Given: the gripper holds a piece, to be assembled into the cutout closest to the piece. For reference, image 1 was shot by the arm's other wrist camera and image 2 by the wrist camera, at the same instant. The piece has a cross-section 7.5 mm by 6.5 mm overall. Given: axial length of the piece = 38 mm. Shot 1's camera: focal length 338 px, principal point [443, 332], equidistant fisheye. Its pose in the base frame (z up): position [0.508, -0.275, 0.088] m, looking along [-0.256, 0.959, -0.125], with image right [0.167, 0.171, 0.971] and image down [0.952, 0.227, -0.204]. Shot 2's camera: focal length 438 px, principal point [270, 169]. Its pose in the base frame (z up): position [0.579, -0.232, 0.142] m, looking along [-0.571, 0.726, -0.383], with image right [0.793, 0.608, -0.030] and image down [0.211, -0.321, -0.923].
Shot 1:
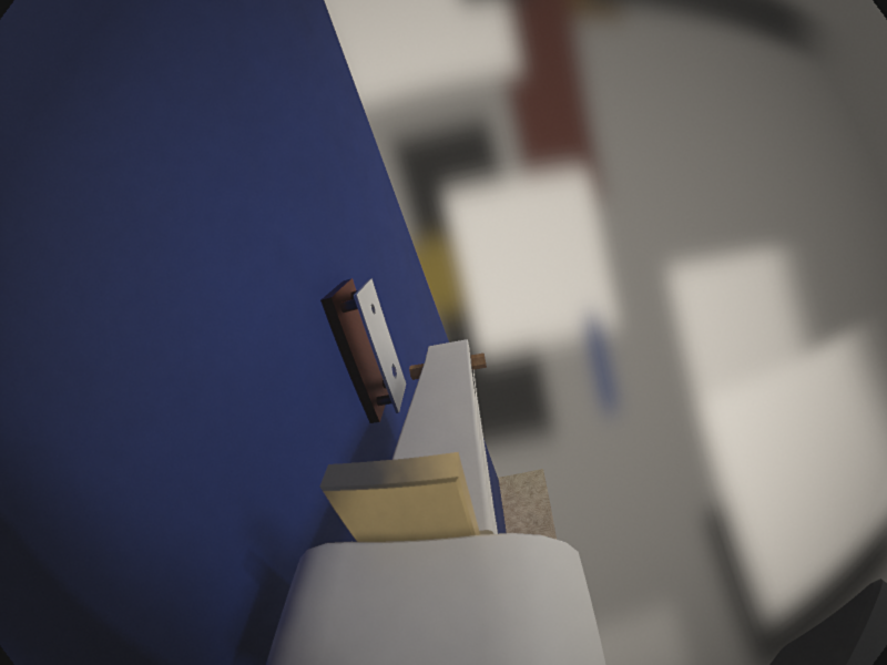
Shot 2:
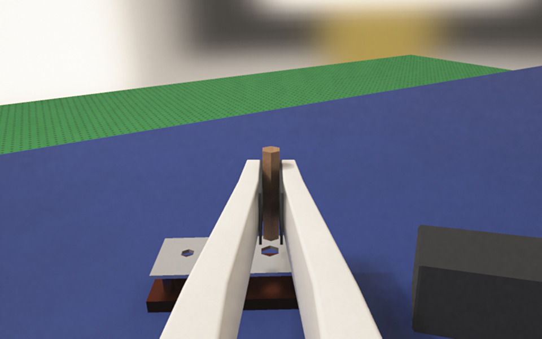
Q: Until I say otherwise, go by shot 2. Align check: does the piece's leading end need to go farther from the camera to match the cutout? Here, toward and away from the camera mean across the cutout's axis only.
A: yes
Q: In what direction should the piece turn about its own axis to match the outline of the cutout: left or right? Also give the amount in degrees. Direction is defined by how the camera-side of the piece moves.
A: left, 0.1°
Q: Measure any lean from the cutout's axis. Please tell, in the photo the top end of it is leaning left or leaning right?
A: right
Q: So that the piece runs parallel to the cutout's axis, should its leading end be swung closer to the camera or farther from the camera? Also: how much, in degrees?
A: farther, 0.5°
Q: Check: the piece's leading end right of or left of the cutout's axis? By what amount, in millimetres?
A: right, 0.7 mm
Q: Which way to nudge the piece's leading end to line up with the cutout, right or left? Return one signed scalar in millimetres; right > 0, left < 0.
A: -0.7
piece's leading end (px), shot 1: [411, 372]
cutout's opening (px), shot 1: [394, 371]
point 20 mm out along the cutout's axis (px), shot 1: [431, 364]
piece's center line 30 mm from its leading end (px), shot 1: [469, 362]
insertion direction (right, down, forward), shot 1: [-0.97, 0.20, 0.12]
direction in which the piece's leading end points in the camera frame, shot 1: [-0.98, 0.18, 0.10]
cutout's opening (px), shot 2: [269, 250]
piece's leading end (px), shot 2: [270, 236]
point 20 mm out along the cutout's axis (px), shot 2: [268, 209]
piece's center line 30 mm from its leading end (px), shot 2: [270, 168]
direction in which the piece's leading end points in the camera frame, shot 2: [0.00, 0.93, 0.38]
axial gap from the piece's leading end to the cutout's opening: 9.5 mm
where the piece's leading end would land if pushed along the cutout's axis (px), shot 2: [271, 256]
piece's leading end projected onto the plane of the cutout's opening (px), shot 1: [393, 376]
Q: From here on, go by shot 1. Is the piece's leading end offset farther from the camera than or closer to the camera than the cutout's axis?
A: closer
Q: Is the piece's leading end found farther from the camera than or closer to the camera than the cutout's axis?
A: closer
